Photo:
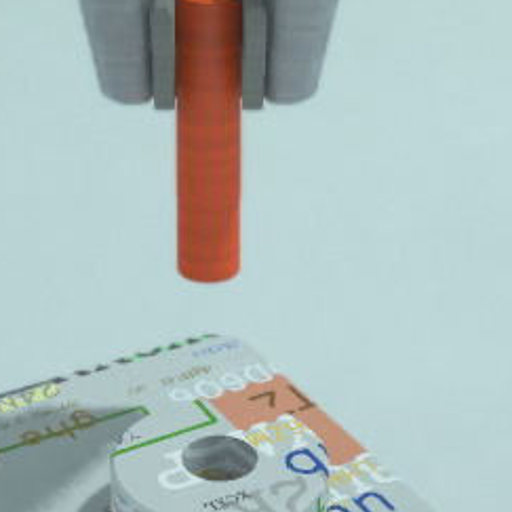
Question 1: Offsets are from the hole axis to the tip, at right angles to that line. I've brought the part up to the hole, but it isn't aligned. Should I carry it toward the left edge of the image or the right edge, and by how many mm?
The right edge, 1.1 mm

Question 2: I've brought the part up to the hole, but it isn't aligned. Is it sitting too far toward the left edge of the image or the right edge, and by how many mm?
The left edge, 1.1 mm

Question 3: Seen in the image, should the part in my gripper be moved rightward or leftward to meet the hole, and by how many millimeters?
Rightward, 1.1 mm

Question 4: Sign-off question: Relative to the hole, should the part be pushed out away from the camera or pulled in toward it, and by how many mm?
In toward the camera, 17.5 mm
